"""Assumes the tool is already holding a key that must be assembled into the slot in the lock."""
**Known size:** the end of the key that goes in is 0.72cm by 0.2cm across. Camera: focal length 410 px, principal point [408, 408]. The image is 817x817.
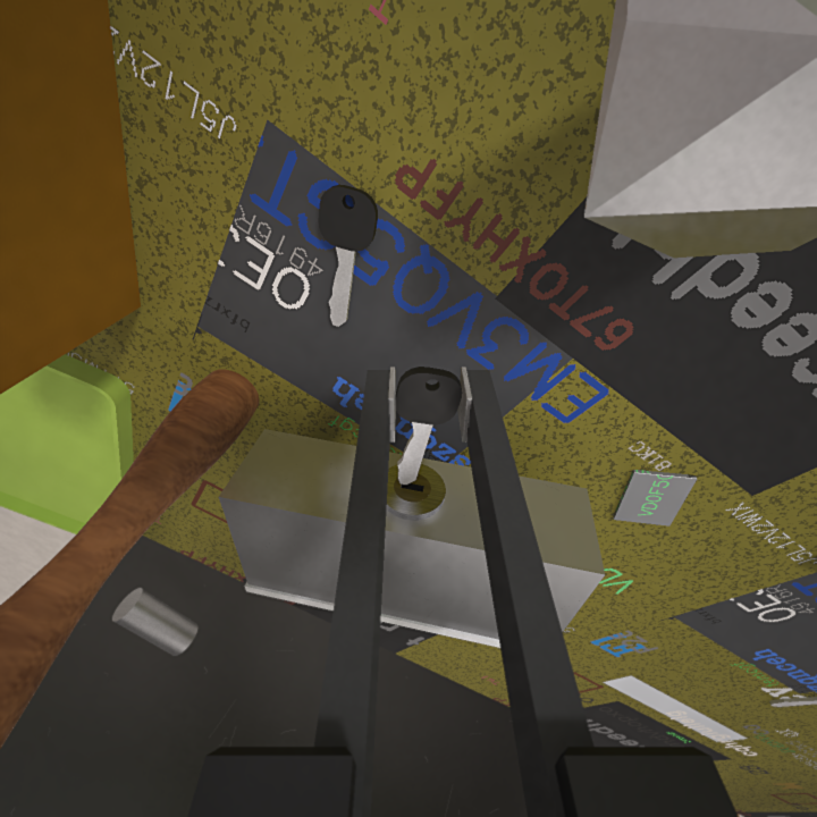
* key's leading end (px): [403, 481]
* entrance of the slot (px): [412, 486]
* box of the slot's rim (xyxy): [400, 481, 424, 492]
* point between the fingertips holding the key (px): [427, 388]
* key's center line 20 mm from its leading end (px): [415, 441]
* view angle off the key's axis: 41°
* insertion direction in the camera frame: [-0.08, 0.77, 0.63]
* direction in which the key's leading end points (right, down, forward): [-0.19, 0.75, 0.63]
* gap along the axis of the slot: 3.7 mm
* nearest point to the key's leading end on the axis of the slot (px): [413, 479]
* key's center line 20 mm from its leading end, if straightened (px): [408, 439]
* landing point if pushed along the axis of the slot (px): [402, 489]
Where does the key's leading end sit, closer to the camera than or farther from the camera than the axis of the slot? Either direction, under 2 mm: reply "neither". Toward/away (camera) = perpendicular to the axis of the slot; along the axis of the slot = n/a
neither
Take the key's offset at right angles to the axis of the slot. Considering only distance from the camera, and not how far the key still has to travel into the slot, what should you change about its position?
Move it farther from the camera
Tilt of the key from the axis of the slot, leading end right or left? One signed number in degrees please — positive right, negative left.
-6
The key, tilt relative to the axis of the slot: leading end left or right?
left
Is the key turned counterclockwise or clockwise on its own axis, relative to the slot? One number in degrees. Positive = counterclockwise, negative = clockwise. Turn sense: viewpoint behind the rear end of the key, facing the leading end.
10
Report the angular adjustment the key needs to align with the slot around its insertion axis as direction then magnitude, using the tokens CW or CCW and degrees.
CW 10
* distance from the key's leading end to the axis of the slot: 3.6 mm
